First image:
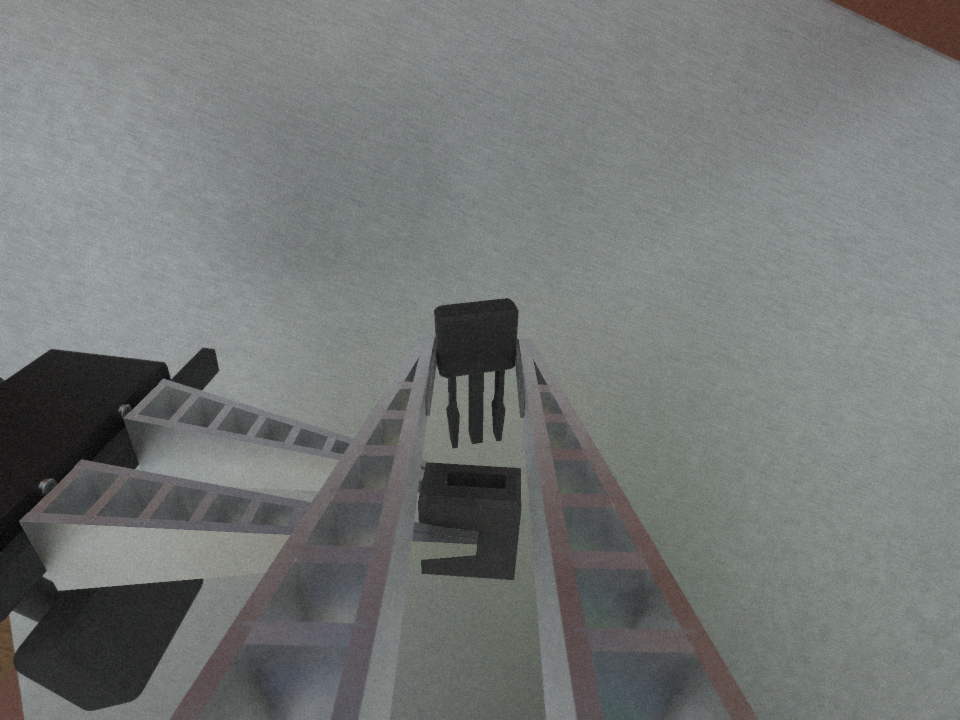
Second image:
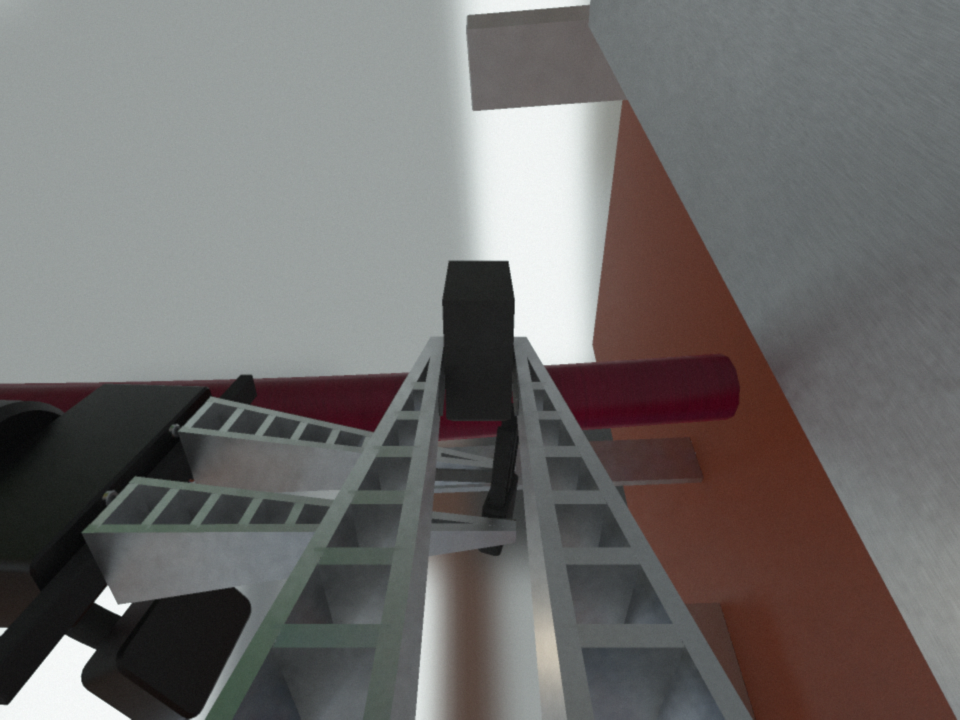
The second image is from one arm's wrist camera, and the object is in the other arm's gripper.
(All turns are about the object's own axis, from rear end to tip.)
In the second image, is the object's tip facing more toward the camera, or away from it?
Toward
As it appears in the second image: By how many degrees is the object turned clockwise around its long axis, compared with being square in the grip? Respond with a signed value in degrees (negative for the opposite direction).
13
